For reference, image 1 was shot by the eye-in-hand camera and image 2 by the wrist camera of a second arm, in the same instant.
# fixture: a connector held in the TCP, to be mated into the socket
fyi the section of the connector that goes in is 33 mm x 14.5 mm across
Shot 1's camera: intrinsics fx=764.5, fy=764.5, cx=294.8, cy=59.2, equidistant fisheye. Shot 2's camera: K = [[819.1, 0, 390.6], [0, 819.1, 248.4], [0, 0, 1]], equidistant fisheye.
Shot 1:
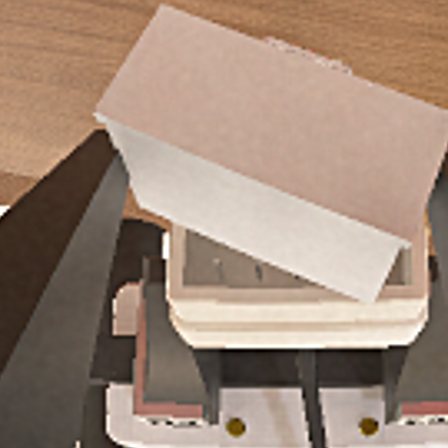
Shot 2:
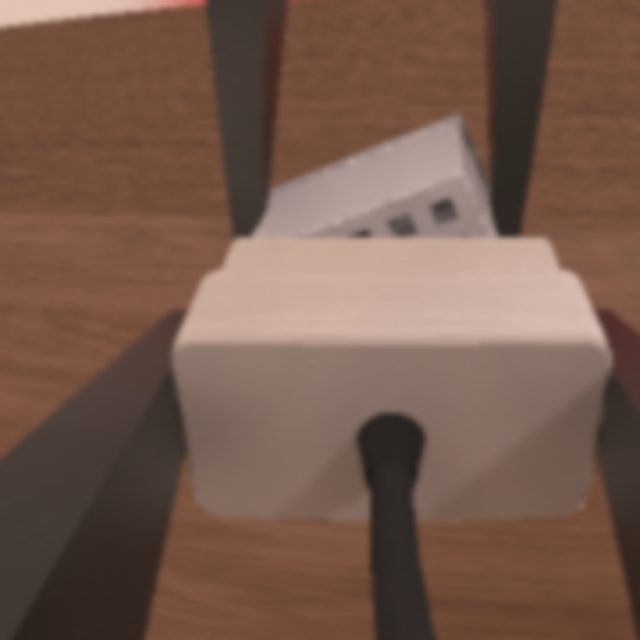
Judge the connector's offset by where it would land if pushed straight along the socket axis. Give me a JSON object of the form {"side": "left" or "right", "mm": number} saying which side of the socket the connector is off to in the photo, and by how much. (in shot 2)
{"side": "left", "mm": 2.8}

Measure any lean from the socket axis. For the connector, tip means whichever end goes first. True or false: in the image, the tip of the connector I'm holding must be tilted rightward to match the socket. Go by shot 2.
True

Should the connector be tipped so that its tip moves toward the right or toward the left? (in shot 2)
Its tip should move toward the right.
